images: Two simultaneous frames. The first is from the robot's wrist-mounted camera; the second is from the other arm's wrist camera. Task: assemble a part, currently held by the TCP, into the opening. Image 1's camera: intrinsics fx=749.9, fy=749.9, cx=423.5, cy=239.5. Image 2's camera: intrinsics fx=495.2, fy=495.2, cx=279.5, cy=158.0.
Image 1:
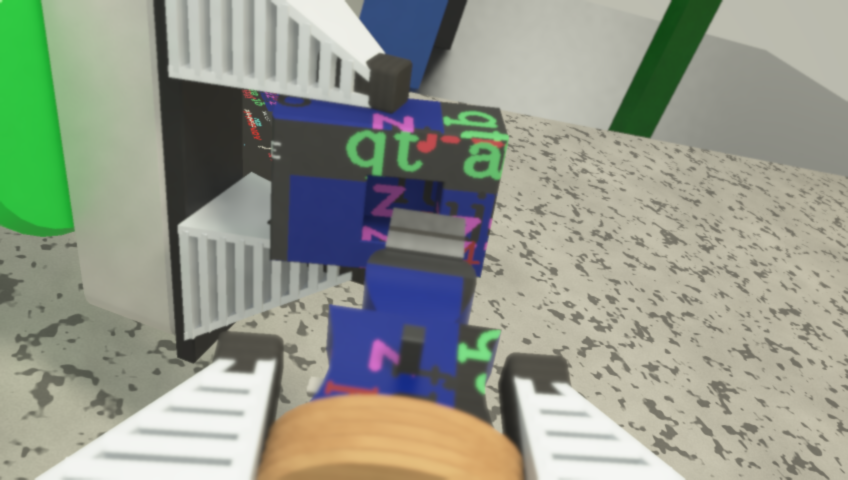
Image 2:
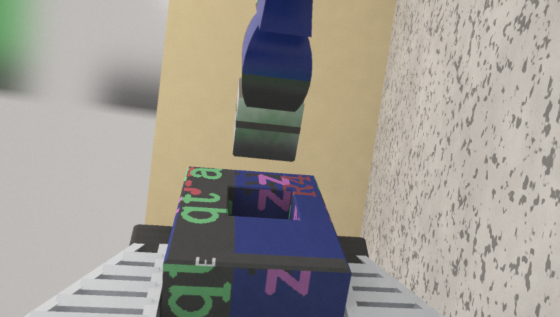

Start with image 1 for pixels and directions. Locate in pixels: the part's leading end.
[425, 241]

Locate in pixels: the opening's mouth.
[401, 212]

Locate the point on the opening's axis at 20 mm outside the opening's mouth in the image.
[402, 266]

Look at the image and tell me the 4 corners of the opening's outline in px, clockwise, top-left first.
[367, 175], [444, 182], [433, 246], [361, 240]

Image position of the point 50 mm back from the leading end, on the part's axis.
[398, 437]

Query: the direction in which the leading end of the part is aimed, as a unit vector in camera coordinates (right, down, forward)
[0.08, -0.55, 0.83]

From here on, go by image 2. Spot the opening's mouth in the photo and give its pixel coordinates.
[262, 201]

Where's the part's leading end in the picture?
[262, 146]

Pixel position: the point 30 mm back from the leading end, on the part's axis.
[280, 14]

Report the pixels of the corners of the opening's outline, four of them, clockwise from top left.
[228, 185], [292, 190], [299, 219], [227, 214]

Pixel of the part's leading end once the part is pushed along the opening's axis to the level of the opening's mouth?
[257, 193]

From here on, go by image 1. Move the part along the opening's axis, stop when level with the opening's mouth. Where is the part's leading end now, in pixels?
[423, 210]

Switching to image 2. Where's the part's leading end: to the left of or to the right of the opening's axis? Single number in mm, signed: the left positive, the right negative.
1

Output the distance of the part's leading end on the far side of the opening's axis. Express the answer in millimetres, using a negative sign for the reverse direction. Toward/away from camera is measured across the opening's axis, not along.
4

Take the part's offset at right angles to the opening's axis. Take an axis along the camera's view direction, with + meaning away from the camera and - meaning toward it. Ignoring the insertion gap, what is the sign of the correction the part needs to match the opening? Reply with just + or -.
-

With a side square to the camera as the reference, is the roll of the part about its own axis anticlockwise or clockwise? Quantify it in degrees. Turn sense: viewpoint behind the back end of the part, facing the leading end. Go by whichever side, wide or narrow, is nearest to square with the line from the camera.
anticlockwise, 5 deg

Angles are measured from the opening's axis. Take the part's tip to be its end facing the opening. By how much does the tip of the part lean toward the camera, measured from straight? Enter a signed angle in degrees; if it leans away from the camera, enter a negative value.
-6°

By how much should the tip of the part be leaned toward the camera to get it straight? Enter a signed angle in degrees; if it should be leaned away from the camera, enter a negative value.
6°

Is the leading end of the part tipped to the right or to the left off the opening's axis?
left

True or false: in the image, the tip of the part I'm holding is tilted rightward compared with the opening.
False

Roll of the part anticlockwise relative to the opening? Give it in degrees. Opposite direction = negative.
0
